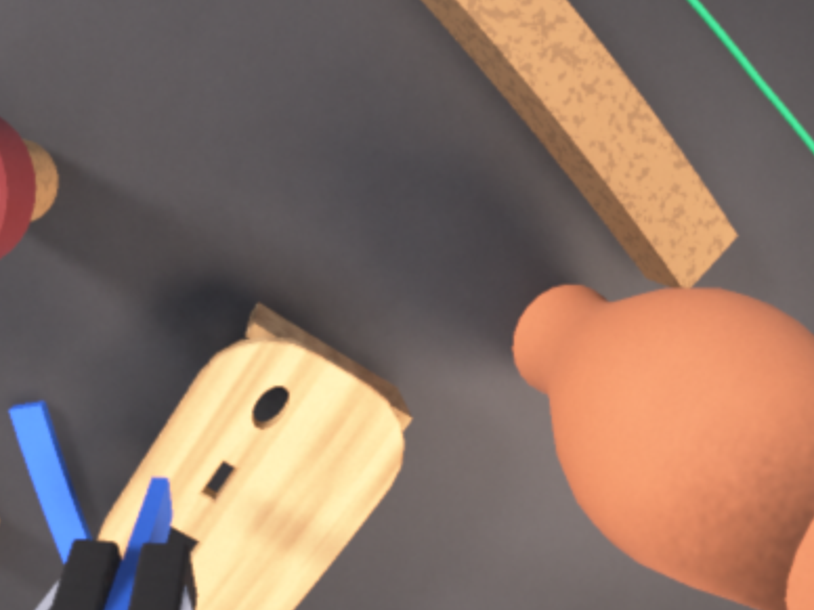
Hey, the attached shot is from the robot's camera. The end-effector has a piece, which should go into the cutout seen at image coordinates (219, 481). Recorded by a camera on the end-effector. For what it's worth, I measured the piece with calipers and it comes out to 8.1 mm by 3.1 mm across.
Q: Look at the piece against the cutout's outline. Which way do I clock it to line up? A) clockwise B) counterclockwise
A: A
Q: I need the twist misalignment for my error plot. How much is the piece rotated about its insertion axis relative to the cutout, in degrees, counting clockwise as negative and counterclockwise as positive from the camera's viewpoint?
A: 34.1°
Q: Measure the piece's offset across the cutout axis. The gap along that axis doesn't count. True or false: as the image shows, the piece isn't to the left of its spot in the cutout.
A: False
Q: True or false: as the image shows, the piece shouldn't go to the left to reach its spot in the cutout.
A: True
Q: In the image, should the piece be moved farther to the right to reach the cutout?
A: Yes
